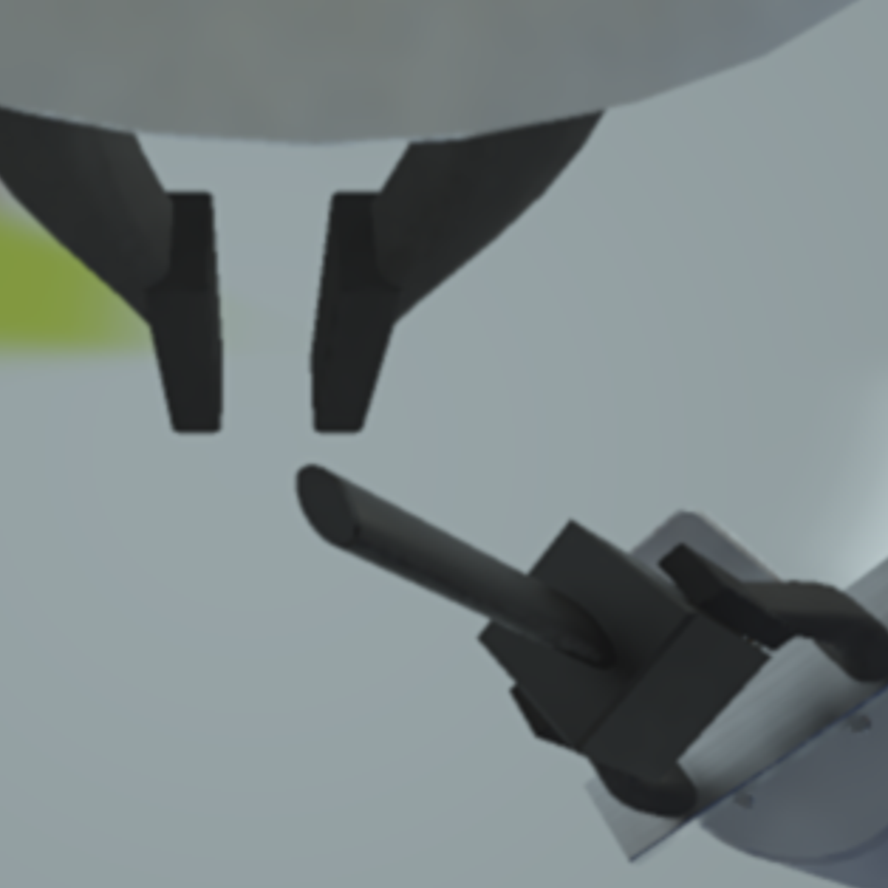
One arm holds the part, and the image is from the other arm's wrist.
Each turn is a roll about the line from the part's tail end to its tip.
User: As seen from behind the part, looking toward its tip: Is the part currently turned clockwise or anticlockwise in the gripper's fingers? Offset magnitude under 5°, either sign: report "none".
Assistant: clockwise
